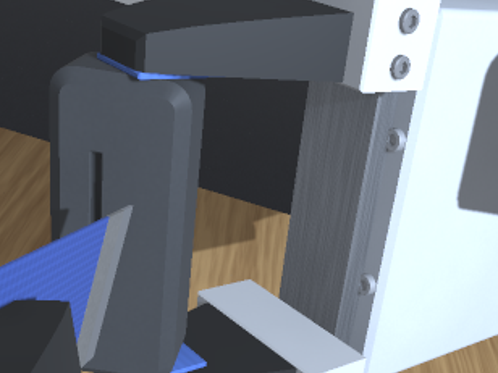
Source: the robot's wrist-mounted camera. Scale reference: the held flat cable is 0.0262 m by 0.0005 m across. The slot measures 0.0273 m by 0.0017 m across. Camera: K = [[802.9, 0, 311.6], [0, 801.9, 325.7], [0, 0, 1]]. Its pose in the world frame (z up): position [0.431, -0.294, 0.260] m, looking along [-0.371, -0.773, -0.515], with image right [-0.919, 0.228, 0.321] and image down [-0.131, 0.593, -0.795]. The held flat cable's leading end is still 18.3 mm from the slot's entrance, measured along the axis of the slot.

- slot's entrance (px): (94, 227)
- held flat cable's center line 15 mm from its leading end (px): (73, 309)
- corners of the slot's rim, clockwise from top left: (91, 152), (101, 153), (98, 296), (89, 295)
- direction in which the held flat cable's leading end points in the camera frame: [0.11, -0.30, 0.95]
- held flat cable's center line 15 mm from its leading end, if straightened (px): (82, 328)
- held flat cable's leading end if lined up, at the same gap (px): (61, 270)
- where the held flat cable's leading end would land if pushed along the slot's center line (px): (138, 239)
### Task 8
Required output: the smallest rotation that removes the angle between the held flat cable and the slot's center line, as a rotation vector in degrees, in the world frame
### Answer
[-9, 2, 7]
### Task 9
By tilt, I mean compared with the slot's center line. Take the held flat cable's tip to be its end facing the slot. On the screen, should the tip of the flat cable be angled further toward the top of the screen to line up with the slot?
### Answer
Yes
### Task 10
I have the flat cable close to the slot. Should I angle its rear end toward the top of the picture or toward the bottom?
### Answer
Bottom
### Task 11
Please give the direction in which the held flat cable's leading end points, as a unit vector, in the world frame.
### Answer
[-0.42, -0.88, -0.22]
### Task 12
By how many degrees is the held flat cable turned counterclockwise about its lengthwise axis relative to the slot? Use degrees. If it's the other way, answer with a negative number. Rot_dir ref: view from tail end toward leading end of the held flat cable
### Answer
-10
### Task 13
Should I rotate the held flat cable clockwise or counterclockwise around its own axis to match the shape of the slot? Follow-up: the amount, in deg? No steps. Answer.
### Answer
counterclockwise, 10 degrees
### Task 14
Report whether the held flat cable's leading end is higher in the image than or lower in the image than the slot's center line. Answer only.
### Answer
lower
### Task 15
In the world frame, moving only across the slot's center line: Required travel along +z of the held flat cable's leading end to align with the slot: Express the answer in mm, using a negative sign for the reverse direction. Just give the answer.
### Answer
-0.5
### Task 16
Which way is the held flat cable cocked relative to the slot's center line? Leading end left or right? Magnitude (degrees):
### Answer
right, 4 degrees
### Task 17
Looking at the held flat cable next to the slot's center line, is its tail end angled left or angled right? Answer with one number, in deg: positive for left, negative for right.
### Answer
+4
